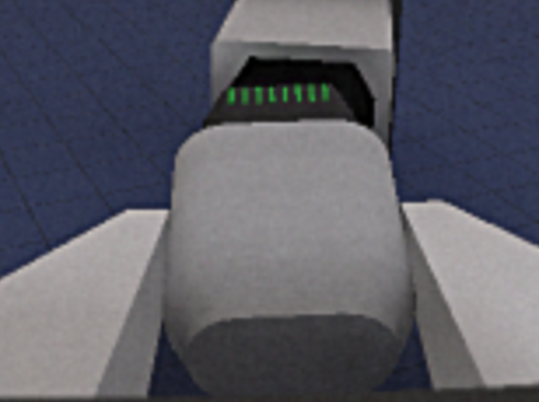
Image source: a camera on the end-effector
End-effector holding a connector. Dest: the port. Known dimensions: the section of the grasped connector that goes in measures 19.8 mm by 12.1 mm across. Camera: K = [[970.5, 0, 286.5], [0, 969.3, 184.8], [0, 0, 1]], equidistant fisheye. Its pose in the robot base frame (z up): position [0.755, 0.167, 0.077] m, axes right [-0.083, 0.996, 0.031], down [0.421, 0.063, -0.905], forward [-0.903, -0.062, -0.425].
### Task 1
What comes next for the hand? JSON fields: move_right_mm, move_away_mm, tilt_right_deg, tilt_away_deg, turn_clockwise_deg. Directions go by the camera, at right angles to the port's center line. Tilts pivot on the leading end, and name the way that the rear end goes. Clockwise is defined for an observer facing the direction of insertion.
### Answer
{"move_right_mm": 2.1, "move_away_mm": -2.3, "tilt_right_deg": -9, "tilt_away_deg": -11, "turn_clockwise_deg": 3}

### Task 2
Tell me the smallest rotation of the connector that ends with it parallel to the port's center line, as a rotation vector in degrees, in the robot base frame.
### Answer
[0, -12, -7]

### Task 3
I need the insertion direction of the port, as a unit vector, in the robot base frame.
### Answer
[-1.00, 0.00, 0.00]

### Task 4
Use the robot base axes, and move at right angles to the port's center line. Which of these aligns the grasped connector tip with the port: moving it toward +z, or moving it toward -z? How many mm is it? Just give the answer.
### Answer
2 mm +z

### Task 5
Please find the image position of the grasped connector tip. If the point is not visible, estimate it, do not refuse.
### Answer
[279, 124]

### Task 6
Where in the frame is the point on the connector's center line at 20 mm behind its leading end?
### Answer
[284, 221]

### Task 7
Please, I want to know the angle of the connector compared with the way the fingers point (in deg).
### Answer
19.5

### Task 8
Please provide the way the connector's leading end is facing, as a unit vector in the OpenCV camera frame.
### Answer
[-0.04, -0.61, 0.79]

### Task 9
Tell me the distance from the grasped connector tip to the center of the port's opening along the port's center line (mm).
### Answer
3

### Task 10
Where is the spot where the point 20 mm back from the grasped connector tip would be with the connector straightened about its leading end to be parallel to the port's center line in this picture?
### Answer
[263, 188]

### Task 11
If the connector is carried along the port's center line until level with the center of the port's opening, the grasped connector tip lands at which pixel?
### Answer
[281, 114]
